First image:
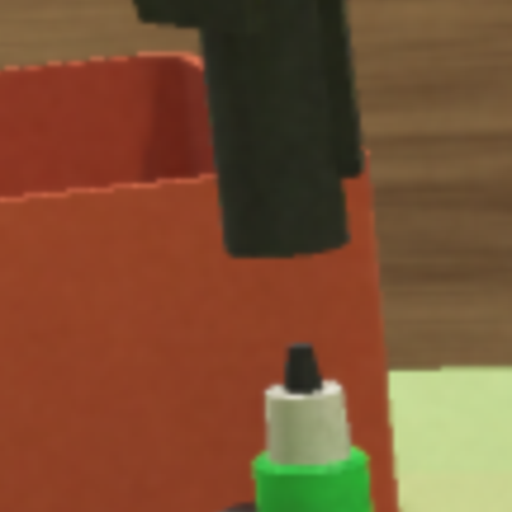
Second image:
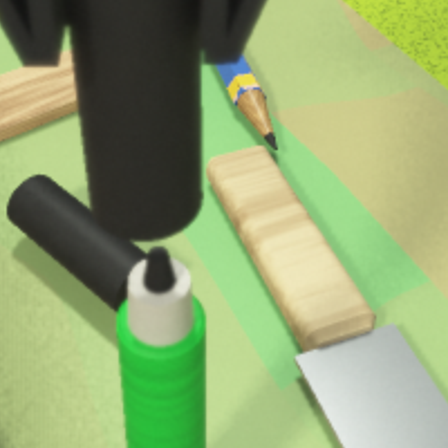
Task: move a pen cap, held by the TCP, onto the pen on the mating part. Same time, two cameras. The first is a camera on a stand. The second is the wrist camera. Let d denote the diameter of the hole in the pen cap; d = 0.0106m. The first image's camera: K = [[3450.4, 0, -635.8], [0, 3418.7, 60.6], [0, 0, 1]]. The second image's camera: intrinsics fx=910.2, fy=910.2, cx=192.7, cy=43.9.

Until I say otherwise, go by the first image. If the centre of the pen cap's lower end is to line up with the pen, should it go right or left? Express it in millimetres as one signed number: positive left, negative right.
-0.3
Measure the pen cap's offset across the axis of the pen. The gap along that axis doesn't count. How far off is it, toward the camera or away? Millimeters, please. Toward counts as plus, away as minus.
-1.5 mm
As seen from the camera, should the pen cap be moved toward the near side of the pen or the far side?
near
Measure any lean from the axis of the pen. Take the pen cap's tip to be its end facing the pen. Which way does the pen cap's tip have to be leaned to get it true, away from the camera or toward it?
Away
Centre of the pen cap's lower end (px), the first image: [287, 248]
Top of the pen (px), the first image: [299, 345]
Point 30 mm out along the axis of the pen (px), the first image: [275, 80]
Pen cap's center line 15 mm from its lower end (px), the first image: [272, 116]
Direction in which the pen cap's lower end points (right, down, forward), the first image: [0.13, 0.99, 0.07]
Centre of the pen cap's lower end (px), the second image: [146, 199]
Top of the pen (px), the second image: [158, 254]
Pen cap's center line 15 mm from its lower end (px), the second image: [140, 104]
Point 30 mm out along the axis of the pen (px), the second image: [150, 64]
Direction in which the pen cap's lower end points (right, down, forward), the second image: [0.02, 0.80, 0.60]
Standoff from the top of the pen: 10.8 mm
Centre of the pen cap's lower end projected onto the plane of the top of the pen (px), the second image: [149, 261]
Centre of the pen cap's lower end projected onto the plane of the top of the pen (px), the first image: [296, 343]
